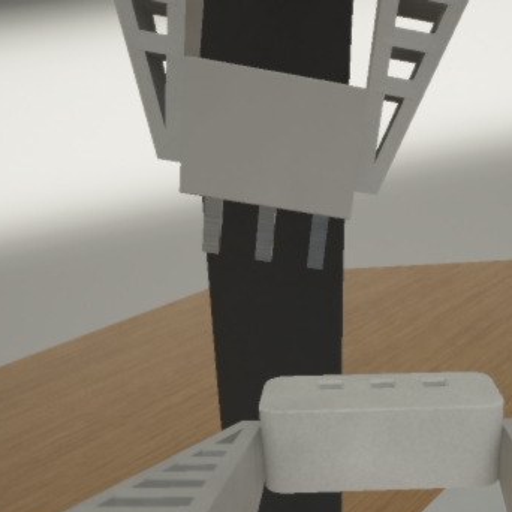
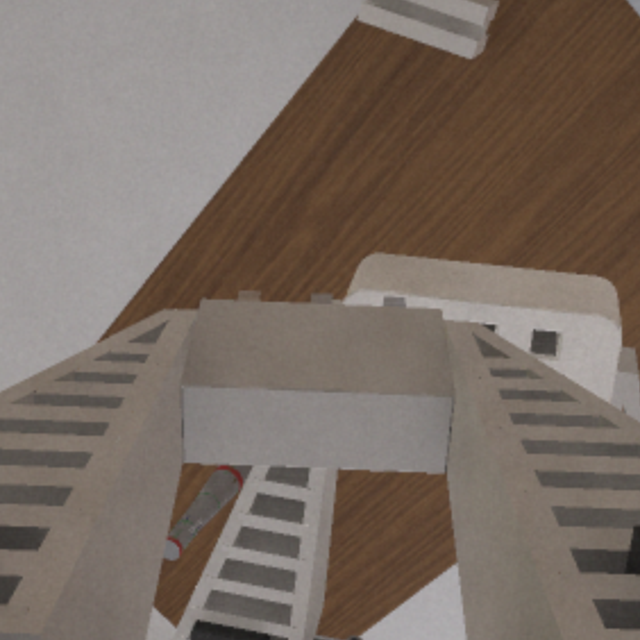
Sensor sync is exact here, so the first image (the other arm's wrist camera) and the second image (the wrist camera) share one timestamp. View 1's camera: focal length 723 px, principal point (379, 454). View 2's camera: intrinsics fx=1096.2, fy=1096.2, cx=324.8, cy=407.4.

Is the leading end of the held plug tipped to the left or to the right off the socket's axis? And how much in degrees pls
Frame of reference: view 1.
Left, 10°
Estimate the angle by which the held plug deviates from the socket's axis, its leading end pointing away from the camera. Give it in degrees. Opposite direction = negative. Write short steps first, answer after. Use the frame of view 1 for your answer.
If it were straight, the held plug would be seen about 80° from end-on
It's seen about 77° from end-on
Its rear end leans 80 - 77 = 3° nearer to the camera, so its leading end points further from the camera
=> +3
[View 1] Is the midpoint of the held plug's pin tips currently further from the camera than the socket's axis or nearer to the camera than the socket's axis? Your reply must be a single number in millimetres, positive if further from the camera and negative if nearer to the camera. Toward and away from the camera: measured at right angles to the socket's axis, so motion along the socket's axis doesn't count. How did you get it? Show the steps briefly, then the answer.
View 1: leading end at (263, 258), socket at (382, 383)
View 2: leading end at (321, 303), socket at (481, 336)
Let g be the gap along the axis, d the offset away from view 1's camera, and s the offset to the right in view 1
s ≈ -26.2 mm
In view 1 it looks 29.1 mm out along the axis: 0.94 g + 0.33 d + 0.03 s = 29.1
In view 2 it looks -2.1 mm out along the axis: 0.42 g - 0.91 d - 0.04 s = -2.1
Solving: g = 26.3 mm, d = 15.6 mm
=> +15.6
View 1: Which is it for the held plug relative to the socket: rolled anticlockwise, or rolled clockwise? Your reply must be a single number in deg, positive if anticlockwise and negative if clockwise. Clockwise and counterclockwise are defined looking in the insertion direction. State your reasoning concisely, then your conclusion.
Across its leading end, its midline runs from (203, 249) to (322, 267)
Matched to the socket, that would run from (203, 249) to (322, 267)
So it's rolled about 0°
=> 0
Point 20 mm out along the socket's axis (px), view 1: (381, 297)
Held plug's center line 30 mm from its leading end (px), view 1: (275, 119)
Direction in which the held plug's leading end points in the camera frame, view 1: [-0.16, 0.88, 0.45]
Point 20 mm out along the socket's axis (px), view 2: (474, 384)
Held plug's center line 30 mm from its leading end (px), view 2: (317, 396)
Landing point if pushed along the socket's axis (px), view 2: (347, 249)
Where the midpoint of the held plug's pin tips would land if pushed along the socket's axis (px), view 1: (271, 366)
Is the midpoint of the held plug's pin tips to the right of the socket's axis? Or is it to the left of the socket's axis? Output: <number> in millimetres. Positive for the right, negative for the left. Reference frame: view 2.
-28.9
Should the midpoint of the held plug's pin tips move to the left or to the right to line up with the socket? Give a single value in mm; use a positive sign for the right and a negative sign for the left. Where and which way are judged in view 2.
+28.9
